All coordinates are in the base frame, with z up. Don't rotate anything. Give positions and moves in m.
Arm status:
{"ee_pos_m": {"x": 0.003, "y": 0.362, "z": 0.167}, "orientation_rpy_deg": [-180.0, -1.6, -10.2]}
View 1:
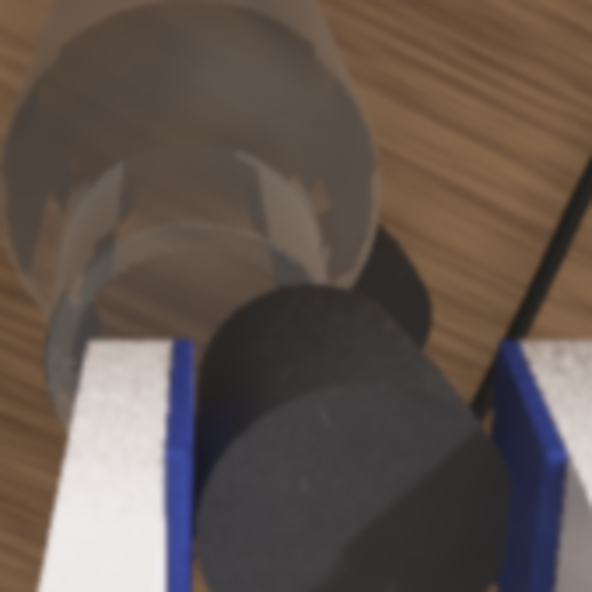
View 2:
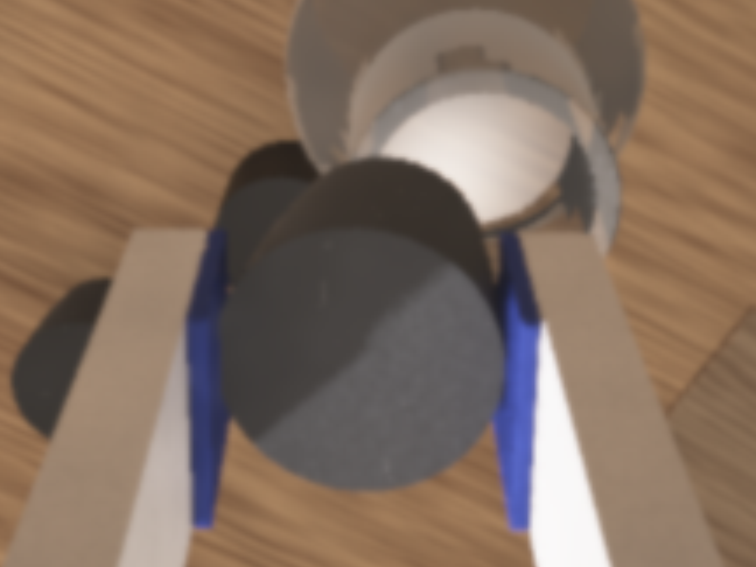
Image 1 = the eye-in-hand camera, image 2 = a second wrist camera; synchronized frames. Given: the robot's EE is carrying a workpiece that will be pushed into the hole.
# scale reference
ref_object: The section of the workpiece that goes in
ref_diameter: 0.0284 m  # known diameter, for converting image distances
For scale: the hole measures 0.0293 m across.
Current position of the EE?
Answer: {"x": 0.003, "y": 0.362, "z": 0.167}
